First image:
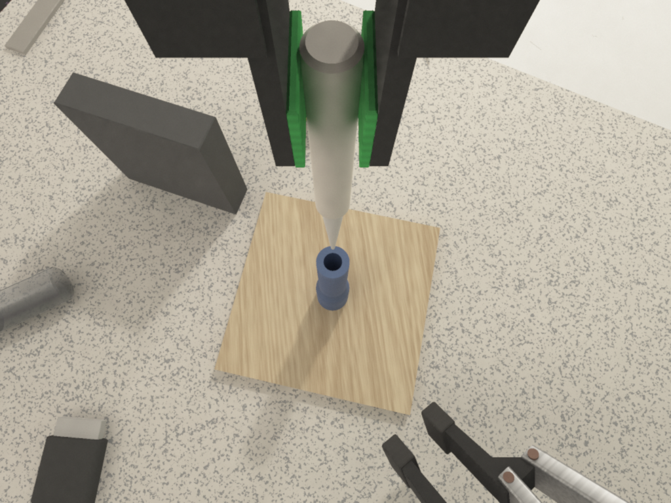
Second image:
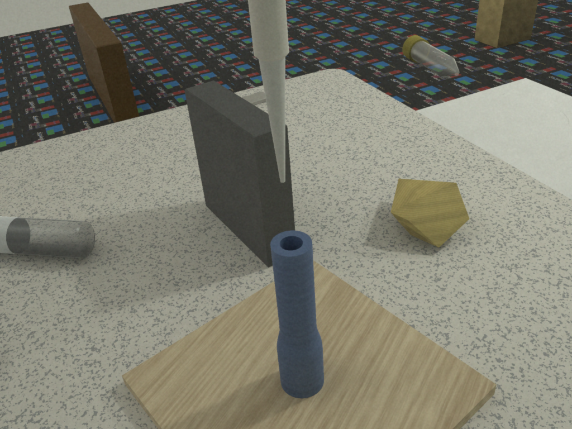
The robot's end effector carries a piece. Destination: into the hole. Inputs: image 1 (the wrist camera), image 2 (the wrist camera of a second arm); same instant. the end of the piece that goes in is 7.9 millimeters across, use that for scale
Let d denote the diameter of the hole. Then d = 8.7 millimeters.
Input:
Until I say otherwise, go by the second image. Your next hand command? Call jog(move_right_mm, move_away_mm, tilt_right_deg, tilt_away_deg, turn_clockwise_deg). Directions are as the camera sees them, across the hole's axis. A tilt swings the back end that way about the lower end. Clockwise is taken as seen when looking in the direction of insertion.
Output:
jog(1.2, 1.5, 0, 0, 0)
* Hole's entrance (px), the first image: (332, 261)
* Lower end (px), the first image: (332, 247)
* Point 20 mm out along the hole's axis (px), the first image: (332, 248)
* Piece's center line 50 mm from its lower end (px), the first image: (332, 194)
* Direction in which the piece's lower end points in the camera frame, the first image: [0.00, 0.28, 0.96]
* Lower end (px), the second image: (282, 181)
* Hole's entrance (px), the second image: (291, 243)
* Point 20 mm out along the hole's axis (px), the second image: (287, 198)
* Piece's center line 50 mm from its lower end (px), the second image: (269, 32)
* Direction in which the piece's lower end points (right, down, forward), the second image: [0.07, 0.81, 0.58]
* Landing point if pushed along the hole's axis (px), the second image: (288, 245)
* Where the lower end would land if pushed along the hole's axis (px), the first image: (332, 265)
